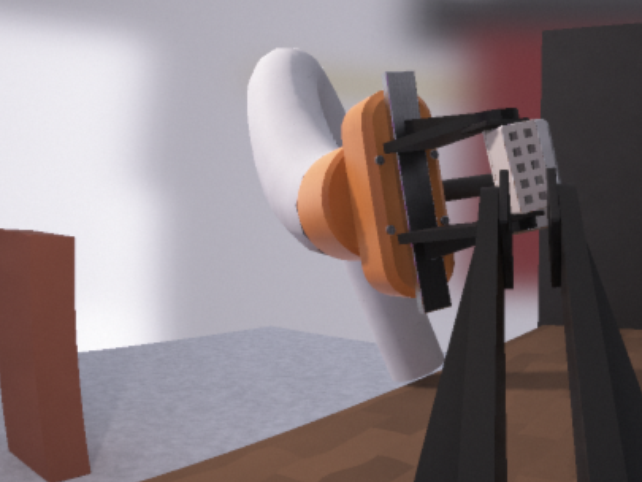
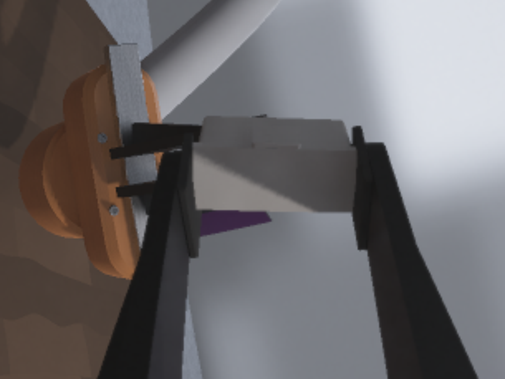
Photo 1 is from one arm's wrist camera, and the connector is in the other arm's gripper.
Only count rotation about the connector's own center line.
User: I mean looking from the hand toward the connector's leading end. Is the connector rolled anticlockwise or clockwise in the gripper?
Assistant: Clockwise

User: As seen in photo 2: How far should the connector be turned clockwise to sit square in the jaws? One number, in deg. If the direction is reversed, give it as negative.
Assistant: -4

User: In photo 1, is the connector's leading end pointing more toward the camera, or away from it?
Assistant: Toward
